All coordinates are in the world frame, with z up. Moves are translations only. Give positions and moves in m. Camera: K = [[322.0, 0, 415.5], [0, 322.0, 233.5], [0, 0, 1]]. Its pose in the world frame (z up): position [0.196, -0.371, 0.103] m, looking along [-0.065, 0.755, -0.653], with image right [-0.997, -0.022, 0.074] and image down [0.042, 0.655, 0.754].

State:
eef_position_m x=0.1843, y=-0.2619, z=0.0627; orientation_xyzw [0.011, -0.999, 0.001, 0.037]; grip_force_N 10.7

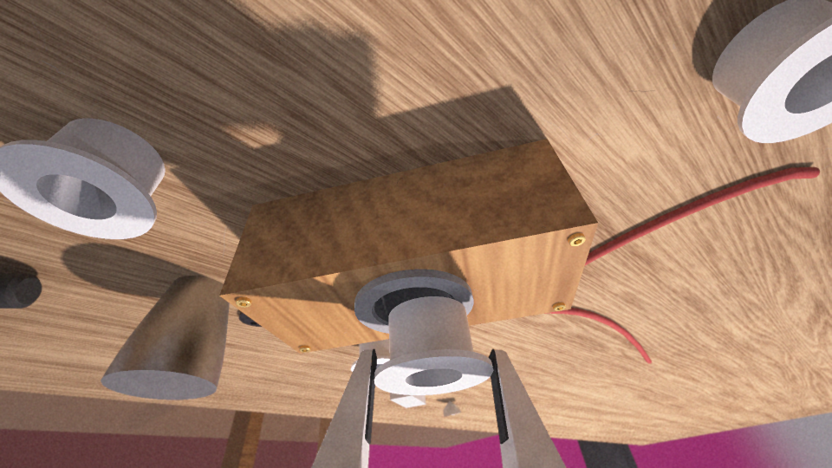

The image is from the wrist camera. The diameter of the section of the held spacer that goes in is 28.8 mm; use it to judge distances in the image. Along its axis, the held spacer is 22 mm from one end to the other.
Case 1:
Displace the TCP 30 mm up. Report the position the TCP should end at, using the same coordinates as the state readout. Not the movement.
x=0.1843, y=-0.2619, z=0.0927
